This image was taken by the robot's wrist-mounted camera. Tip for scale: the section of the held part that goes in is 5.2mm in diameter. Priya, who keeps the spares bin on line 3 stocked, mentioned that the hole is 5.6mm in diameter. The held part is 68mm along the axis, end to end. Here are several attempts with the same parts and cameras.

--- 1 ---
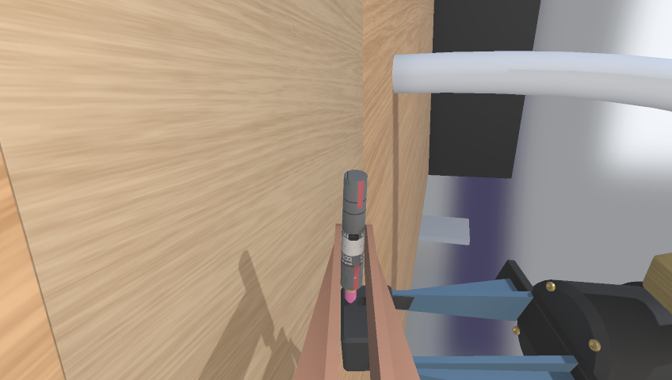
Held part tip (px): [350, 300]

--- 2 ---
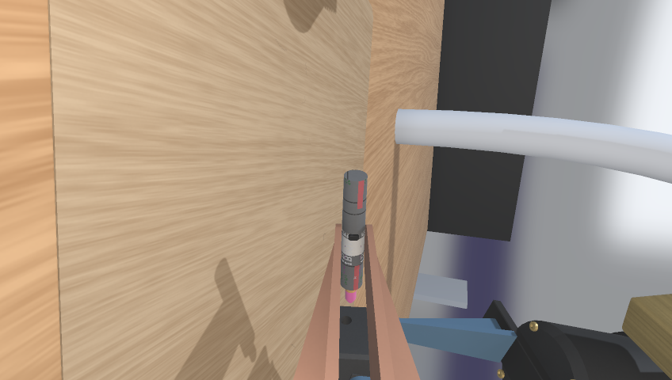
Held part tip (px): [350, 300]

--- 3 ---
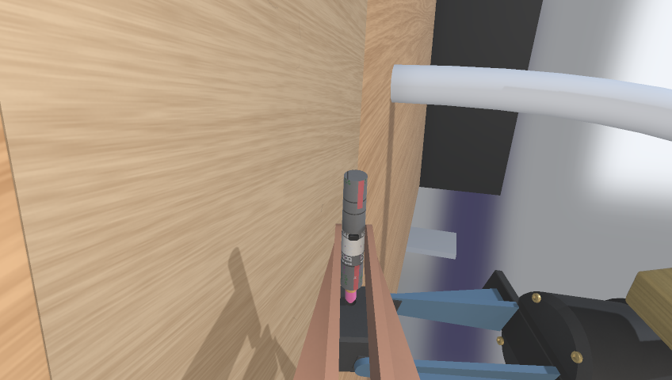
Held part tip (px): [350, 300]

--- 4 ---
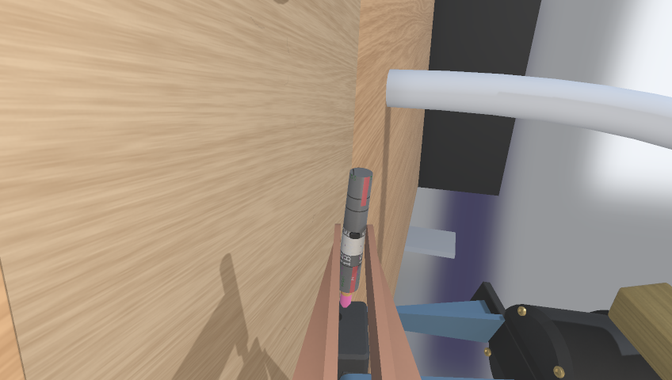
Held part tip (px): [344, 305]

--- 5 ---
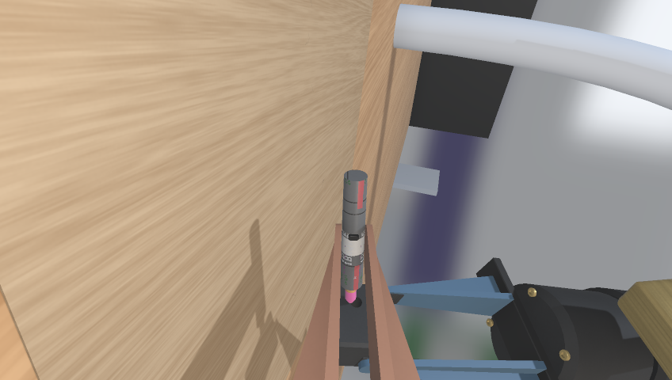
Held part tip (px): [350, 300]
